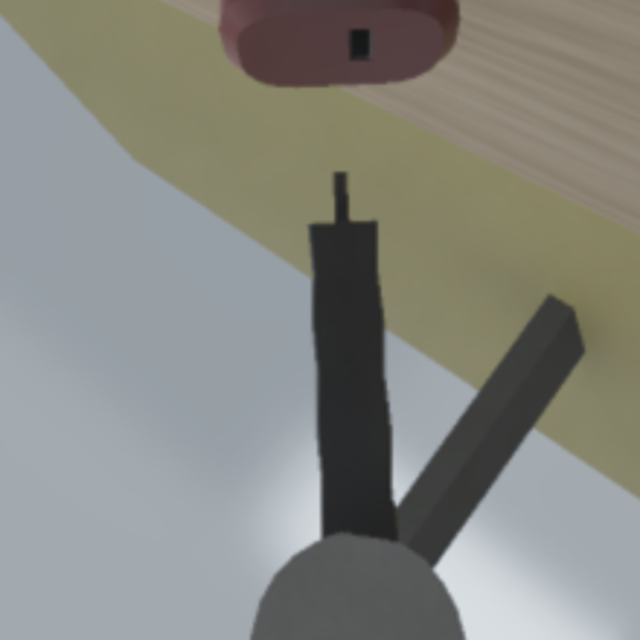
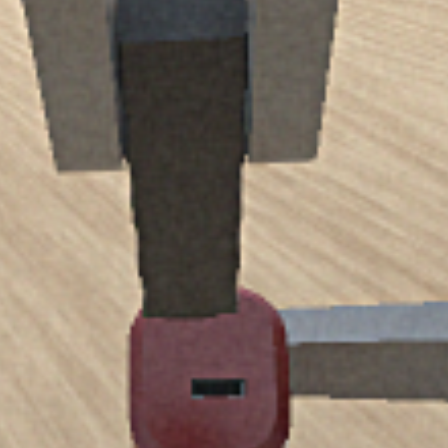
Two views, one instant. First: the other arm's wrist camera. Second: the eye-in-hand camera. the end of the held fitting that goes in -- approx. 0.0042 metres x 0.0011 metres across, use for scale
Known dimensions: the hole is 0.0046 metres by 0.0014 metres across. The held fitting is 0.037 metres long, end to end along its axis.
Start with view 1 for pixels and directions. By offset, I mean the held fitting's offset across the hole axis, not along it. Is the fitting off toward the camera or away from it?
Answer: away
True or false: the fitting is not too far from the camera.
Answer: False
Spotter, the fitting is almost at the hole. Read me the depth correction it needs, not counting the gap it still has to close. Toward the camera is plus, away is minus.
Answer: +2.5 mm
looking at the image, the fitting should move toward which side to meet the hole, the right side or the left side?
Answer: the right side
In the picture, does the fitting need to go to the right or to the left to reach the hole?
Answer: It needs to go to the right.
